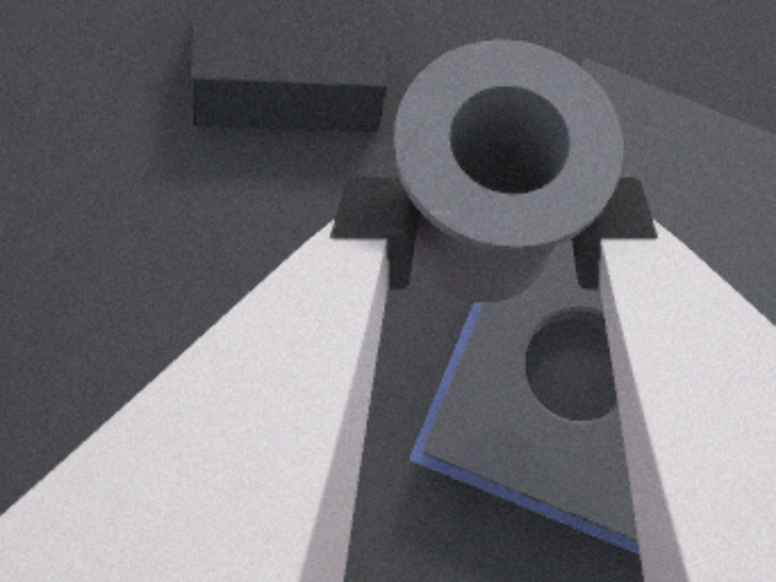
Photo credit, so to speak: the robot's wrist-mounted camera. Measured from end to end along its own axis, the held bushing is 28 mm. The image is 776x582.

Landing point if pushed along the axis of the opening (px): (460,311)
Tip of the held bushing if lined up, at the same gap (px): (651,311)
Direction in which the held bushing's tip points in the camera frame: [-0.12, 0.38, 0.92]
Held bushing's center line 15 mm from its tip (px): (495,189)
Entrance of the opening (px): (580,364)

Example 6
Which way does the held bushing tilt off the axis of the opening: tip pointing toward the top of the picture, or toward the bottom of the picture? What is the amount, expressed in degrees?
Down, 9°

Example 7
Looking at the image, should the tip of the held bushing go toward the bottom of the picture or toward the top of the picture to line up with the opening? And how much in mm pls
Down, 10 mm

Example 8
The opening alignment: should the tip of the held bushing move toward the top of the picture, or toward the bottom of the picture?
Down
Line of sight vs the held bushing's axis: 23°
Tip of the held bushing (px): (481,236)
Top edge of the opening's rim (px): (579,309)

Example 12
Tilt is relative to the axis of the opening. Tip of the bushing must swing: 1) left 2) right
2

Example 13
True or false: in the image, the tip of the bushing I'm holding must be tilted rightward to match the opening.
True
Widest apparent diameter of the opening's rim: 112 px
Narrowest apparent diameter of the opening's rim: 108 px
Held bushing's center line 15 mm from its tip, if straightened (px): (490,207)

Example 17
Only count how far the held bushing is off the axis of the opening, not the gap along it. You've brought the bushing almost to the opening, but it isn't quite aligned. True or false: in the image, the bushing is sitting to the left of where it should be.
True
